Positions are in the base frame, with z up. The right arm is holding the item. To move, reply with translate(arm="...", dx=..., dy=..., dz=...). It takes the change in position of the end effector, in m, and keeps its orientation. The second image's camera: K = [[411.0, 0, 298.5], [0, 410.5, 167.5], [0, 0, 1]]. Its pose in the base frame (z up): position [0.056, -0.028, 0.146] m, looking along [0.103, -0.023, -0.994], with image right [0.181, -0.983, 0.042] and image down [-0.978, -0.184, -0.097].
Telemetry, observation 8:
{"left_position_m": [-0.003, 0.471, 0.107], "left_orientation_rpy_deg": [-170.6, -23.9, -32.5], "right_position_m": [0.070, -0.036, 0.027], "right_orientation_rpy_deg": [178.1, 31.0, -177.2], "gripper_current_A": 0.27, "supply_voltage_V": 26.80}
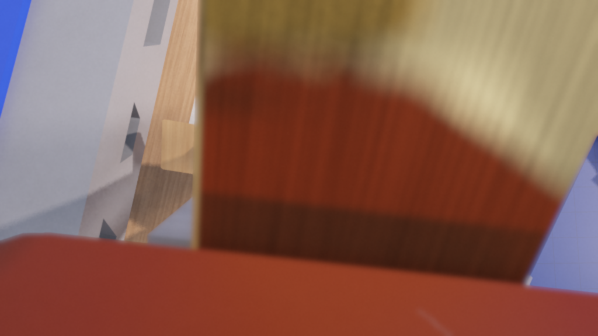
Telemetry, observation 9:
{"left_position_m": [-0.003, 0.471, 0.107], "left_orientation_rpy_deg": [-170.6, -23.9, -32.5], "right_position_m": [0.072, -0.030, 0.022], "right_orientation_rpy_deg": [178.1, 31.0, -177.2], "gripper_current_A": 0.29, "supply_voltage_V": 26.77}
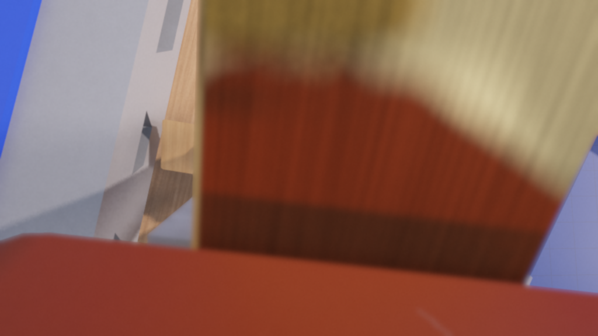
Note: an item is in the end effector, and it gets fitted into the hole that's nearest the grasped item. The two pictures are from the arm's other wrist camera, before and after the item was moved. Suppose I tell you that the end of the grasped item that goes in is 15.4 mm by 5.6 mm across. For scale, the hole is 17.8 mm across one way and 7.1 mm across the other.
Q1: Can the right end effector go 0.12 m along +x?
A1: translate(arm="right", dx=0.120, dy=0.000, dz=0.000)
